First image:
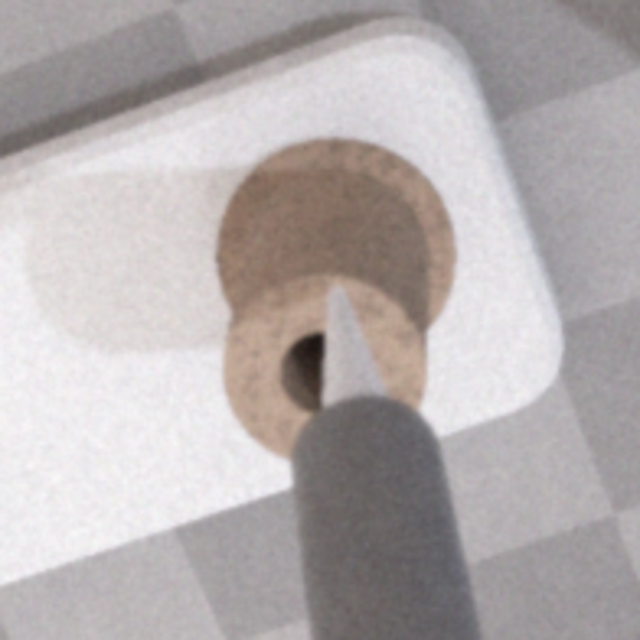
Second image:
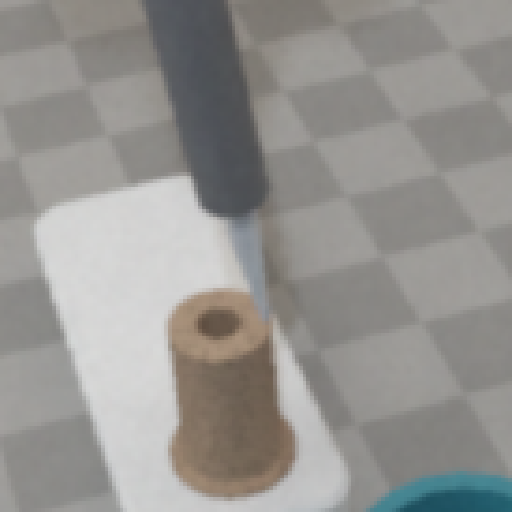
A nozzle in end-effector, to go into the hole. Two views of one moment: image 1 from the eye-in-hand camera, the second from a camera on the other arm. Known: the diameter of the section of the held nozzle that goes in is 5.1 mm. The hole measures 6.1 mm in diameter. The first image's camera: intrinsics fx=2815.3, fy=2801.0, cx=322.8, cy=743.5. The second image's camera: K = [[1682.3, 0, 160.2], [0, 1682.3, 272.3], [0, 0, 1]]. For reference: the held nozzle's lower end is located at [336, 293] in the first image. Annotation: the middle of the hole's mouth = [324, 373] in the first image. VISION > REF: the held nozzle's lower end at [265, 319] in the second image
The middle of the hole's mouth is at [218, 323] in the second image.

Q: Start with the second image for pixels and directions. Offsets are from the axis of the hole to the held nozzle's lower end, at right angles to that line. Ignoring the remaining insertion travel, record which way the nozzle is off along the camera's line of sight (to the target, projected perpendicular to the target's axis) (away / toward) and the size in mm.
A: Toward, 1.7 mm
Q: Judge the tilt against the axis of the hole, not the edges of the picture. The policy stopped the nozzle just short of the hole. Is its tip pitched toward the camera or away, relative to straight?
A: Its tip is pitched away from the camera.
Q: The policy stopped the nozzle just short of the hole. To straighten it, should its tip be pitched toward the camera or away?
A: Its tip should be pitched toward the camera.
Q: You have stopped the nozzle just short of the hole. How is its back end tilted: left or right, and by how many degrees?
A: Left, 6°
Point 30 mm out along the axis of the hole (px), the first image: [305, 566]
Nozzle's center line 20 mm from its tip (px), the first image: [361, 438]
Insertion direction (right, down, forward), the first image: [0.04, -0.48, 0.87]
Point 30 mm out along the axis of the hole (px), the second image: [197, 135]
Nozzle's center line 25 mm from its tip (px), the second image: [230, 179]
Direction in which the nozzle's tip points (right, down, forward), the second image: [0.21, 0.67, 0.71]
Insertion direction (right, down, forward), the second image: [0.10, 0.75, 0.65]
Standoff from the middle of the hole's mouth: 0.14 cm
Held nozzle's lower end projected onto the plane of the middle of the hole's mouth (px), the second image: [266, 327]
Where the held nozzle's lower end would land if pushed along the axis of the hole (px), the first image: [337, 286]
